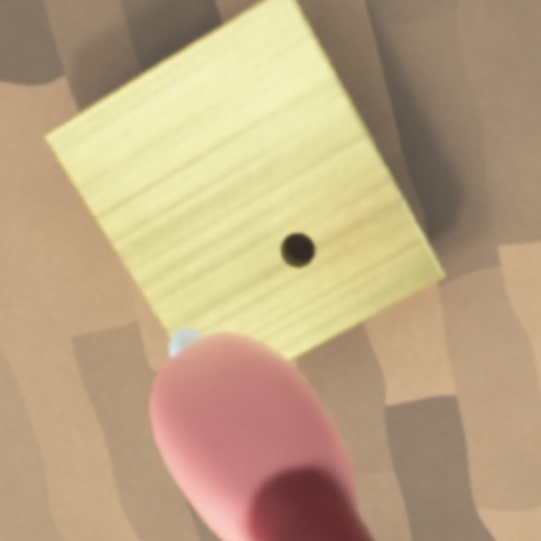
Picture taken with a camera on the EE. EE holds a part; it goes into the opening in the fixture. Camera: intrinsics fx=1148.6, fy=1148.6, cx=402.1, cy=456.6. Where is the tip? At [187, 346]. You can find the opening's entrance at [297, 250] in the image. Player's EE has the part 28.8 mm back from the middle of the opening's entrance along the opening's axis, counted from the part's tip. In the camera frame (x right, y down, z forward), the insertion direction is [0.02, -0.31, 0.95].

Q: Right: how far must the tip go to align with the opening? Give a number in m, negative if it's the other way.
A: 0.007
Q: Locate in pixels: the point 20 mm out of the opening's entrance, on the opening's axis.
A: [275, 279]
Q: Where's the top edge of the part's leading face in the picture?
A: [186, 327]
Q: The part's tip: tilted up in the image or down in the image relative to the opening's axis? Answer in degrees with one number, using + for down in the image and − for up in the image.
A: -0.5
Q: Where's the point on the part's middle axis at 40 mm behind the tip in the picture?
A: [282, 491]
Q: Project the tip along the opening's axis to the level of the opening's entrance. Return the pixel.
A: [237, 291]
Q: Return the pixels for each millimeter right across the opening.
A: 8.7
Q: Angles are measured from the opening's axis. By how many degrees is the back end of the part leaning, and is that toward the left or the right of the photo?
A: 19.5°, toward the right.
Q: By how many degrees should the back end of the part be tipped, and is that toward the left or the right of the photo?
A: 19.5°, toward the left.
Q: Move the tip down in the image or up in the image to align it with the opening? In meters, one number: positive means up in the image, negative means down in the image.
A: 0.005
